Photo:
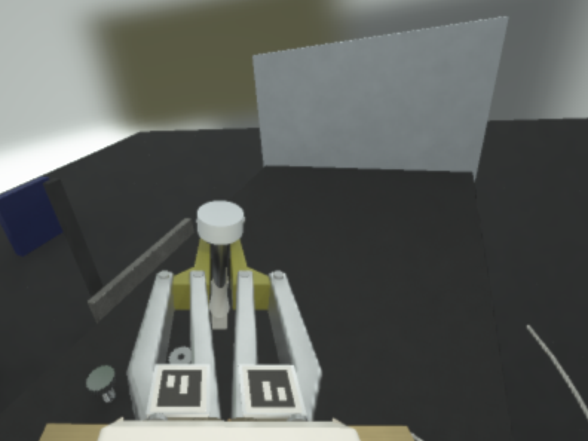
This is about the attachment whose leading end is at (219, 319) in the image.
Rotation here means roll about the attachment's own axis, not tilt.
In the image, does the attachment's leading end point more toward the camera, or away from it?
away
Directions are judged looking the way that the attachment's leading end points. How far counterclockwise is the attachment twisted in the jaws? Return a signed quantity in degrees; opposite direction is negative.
2
